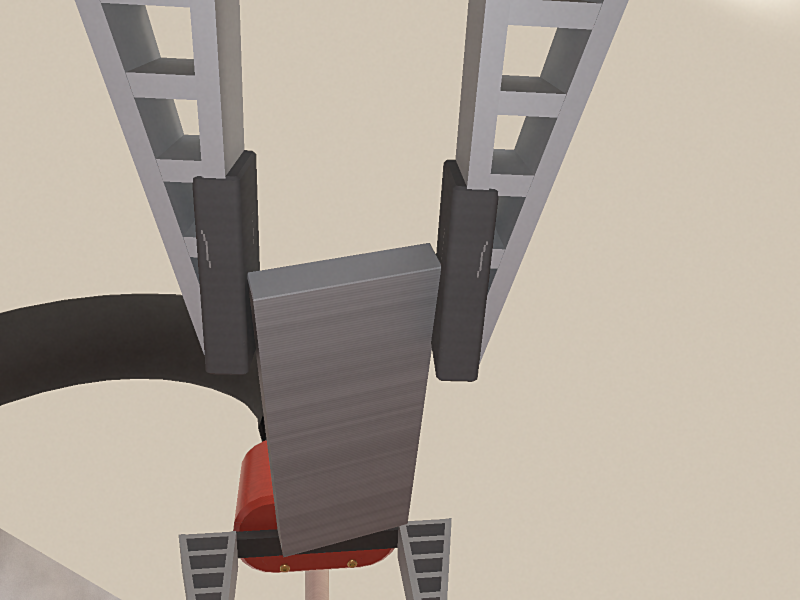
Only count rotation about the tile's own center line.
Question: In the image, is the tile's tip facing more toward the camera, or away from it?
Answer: Away
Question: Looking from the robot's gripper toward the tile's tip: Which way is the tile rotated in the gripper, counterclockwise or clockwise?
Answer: Counterclockwise
